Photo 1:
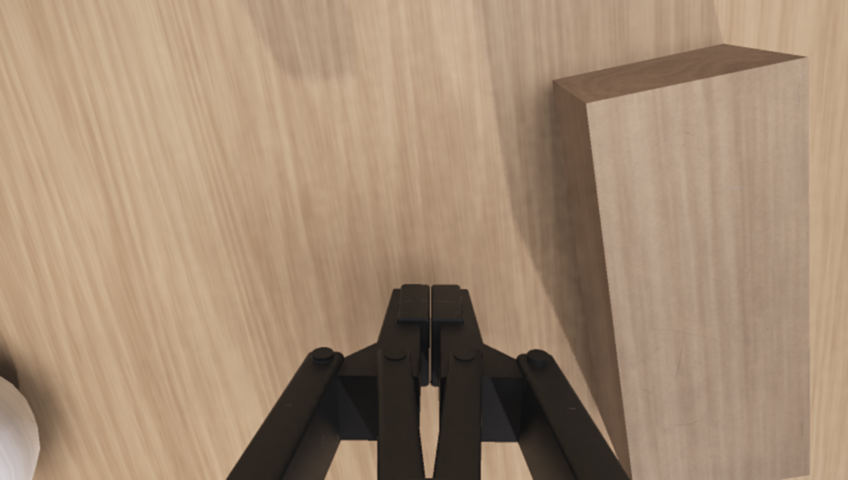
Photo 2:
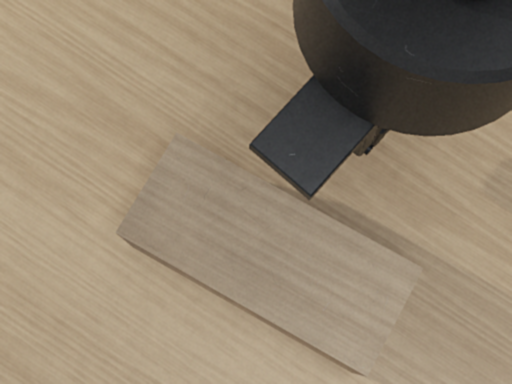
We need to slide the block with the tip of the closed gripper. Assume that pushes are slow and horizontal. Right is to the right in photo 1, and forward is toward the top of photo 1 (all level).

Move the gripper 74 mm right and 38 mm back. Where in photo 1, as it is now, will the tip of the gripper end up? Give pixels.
[687, 436]

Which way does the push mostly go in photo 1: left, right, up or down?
right

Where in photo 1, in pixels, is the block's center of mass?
[679, 274]

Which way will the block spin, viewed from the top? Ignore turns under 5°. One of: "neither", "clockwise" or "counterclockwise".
counterclockwise

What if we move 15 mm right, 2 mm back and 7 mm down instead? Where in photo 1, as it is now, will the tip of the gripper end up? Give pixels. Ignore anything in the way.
[483, 309]

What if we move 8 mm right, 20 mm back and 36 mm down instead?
[455, 320]

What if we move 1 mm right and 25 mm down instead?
[433, 277]

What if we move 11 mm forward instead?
[431, 278]
